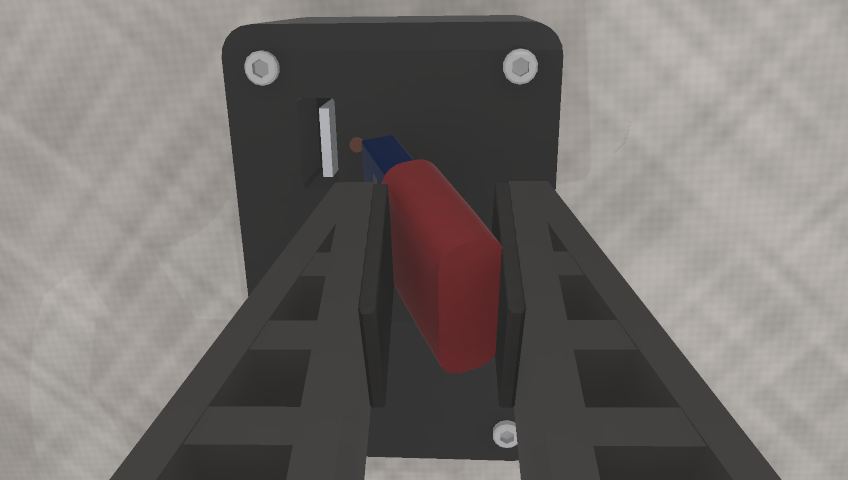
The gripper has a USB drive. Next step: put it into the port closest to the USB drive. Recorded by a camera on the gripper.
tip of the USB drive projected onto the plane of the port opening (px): [382, 172]
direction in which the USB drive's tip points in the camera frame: [-0.36, -0.52, 0.78]
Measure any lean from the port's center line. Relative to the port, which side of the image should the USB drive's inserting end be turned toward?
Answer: Right
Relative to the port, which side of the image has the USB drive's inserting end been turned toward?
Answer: Left
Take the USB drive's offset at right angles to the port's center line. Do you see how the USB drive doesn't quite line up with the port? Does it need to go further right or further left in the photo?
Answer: It needs to go further left.
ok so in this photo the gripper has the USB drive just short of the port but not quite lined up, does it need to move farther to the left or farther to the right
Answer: farther to the left
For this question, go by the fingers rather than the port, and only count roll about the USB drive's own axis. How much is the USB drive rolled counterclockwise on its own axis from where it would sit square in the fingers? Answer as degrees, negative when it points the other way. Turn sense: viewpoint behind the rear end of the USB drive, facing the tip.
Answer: 0
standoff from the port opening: 2.7 mm
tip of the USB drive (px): [379, 177]
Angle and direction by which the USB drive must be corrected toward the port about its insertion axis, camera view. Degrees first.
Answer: 3° clockwise
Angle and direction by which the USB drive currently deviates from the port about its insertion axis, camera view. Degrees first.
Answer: 3° counterclockwise
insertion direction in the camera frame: [0.06, -0.34, 0.94]
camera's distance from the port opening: 9.4 cm
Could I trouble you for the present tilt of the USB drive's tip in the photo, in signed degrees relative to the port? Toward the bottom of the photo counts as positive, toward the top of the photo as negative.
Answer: -13°
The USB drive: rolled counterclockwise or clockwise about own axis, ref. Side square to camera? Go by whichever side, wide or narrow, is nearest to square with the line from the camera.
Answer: clockwise
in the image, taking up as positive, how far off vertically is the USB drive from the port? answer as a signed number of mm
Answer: -3.8 mm
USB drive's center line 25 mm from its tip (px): [452, 282]
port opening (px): [318, 144]
